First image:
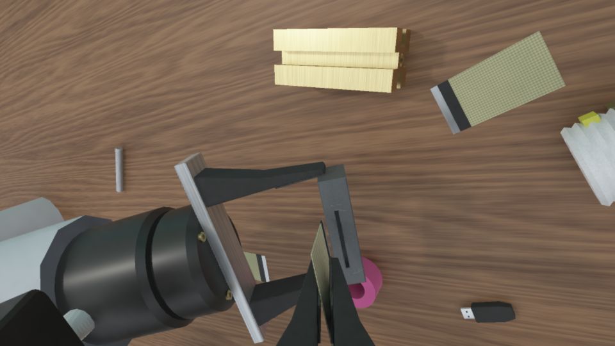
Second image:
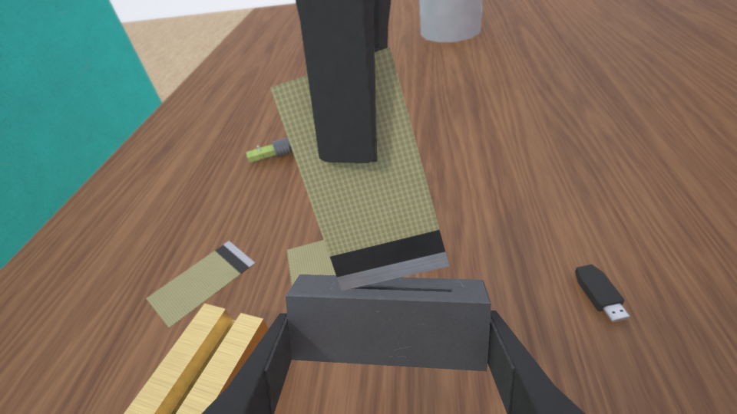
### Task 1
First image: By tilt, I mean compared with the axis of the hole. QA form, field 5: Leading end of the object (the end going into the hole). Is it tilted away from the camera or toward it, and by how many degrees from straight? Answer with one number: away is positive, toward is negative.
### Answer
15°

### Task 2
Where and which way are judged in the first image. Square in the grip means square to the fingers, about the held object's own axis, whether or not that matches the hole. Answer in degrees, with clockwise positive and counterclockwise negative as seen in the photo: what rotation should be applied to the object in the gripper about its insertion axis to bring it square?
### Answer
+12°

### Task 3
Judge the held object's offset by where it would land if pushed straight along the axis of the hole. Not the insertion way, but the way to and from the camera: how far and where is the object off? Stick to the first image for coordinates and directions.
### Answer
0.8 mm too far from the camera

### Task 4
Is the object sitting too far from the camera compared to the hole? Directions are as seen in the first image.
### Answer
Yes

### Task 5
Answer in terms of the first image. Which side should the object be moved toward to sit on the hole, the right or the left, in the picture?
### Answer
right

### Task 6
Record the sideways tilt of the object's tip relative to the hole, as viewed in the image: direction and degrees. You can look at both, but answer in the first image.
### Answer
Right, 2°

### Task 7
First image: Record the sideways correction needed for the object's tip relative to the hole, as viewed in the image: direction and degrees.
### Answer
Left, 2°
